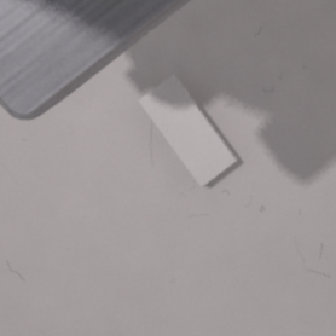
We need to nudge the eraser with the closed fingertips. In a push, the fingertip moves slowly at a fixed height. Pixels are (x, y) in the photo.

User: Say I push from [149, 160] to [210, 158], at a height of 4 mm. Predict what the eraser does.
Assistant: It slides, and turns counterclockwise by about 30° (seen from above).
